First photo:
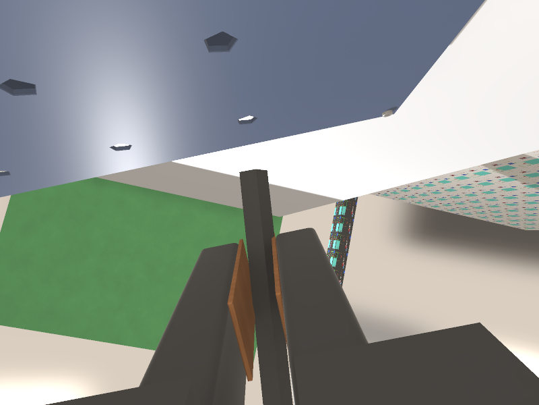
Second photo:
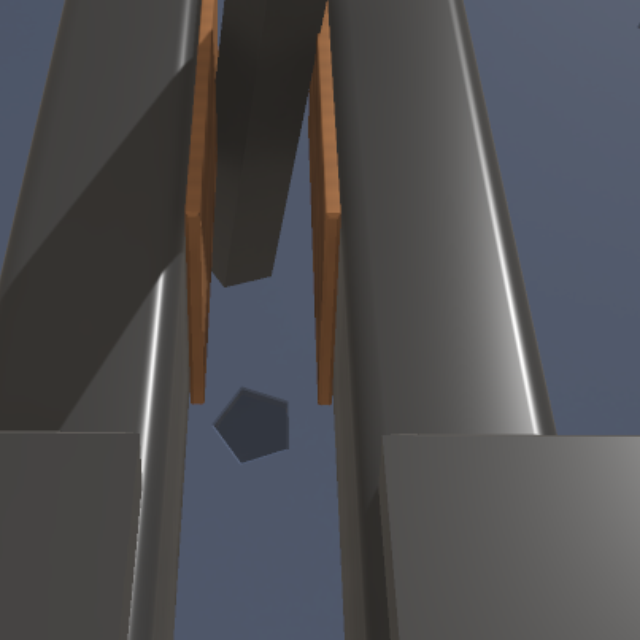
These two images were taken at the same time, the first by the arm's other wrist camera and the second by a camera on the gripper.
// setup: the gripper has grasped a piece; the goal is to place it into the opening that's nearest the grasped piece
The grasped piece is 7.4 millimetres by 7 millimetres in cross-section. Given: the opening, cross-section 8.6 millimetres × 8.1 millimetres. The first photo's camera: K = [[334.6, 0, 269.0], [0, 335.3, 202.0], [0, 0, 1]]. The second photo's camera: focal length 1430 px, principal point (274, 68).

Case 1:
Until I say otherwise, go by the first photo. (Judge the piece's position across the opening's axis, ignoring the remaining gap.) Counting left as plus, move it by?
1.8 mm
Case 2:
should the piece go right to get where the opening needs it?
no
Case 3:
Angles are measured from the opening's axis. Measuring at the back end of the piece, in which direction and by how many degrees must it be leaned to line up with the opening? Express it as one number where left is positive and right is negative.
-4.9°
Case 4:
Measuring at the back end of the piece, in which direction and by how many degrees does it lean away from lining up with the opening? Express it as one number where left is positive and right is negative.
+4.9°
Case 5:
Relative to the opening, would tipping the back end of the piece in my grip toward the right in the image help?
Yes
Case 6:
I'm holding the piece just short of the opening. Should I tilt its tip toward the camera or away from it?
Away from the camera.
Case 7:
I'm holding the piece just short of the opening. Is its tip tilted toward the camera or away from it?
Toward the camera.
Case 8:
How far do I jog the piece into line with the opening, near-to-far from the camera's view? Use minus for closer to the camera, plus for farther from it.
-3.4 mm
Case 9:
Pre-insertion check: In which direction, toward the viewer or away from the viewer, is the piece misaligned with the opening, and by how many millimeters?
Away from the viewer, 3.4 mm
